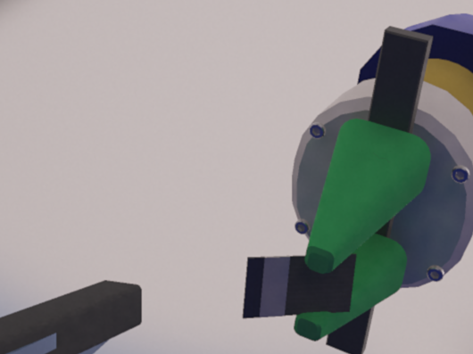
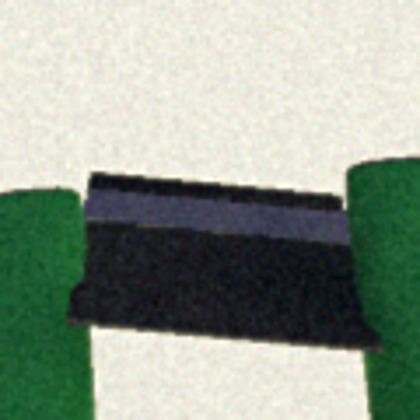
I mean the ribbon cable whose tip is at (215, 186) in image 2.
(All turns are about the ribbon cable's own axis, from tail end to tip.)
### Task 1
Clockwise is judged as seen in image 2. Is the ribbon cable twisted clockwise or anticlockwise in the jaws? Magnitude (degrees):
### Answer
clockwise, 10.3 degrees
